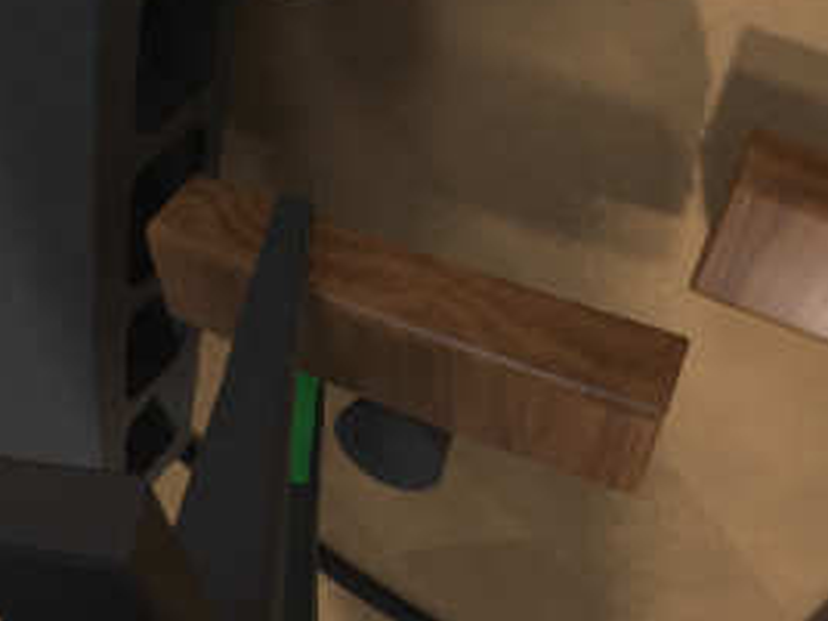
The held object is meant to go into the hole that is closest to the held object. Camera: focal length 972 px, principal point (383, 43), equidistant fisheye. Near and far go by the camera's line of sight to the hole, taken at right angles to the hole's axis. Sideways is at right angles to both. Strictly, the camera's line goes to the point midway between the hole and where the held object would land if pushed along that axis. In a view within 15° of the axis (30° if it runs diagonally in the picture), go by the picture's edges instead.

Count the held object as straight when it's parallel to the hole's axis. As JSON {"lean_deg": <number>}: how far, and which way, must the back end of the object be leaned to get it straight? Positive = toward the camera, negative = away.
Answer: {"lean_deg": -8}

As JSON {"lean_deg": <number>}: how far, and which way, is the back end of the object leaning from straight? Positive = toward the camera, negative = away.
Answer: {"lean_deg": 8}

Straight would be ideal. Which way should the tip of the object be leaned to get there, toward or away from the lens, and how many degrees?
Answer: Toward the lens, 8°

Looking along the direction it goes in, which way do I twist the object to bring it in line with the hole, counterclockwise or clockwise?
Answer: Twist it 10° clockwise.

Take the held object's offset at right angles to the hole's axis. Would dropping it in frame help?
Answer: No

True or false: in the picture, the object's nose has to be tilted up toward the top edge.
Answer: True

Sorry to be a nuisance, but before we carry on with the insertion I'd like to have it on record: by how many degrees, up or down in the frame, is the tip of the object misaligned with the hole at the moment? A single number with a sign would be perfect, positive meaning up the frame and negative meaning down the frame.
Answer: -7°

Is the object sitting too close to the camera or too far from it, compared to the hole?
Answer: Too close
